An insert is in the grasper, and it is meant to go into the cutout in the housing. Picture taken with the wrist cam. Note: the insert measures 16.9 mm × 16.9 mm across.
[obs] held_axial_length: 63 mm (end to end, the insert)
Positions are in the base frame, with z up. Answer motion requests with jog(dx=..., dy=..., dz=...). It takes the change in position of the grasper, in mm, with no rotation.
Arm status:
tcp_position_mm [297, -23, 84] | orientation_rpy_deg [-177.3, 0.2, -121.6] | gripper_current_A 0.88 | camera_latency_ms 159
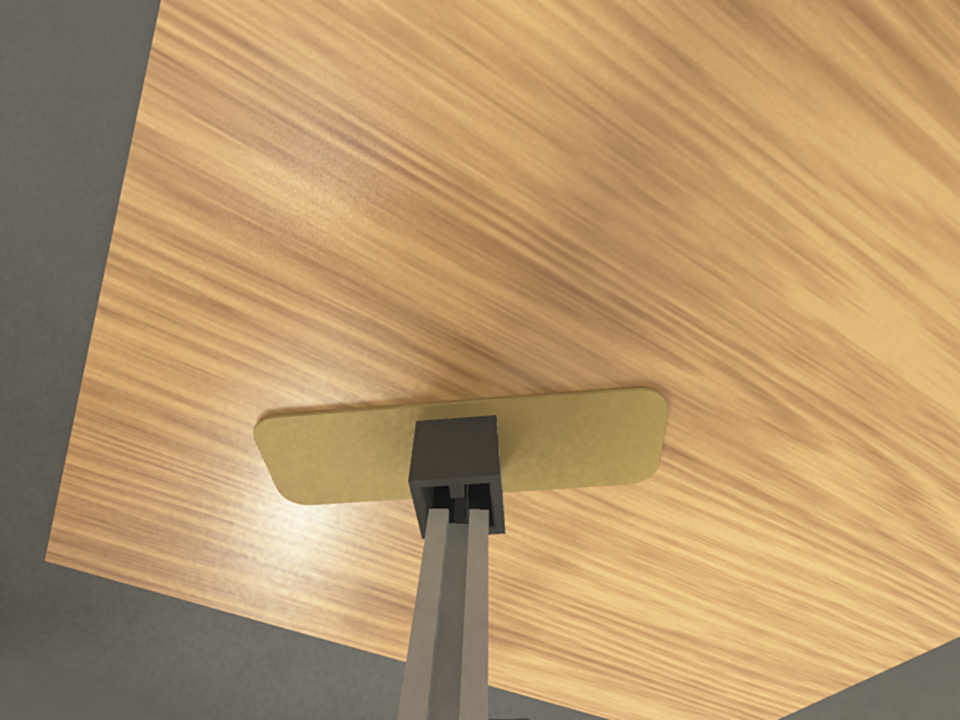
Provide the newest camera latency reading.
159 ms

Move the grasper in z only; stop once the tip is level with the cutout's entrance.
jog(dx=0, dy=0, dz=-4)
